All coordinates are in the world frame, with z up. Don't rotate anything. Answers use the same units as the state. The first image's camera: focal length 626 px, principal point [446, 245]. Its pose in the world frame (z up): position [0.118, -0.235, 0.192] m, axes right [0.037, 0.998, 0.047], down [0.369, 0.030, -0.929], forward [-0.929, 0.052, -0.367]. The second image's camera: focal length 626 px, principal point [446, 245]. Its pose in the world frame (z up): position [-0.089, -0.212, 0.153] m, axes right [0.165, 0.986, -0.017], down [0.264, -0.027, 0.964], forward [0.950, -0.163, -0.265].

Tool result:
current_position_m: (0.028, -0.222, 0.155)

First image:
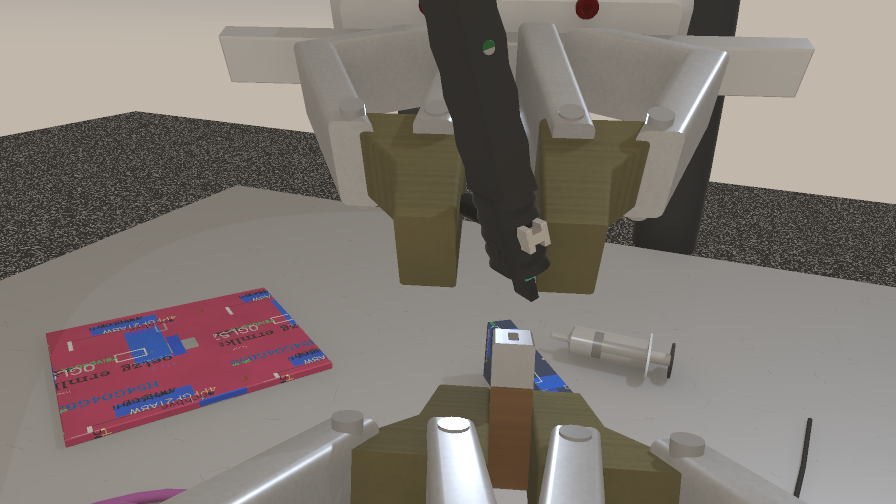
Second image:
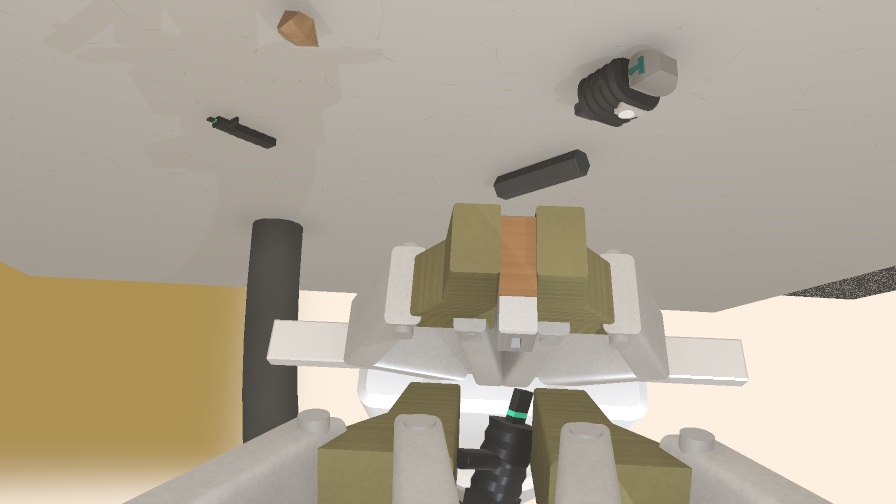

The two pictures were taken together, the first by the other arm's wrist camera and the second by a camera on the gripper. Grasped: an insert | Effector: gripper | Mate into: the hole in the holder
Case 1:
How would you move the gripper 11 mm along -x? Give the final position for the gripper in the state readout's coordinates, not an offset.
(0.017, -0.222, 0.155)
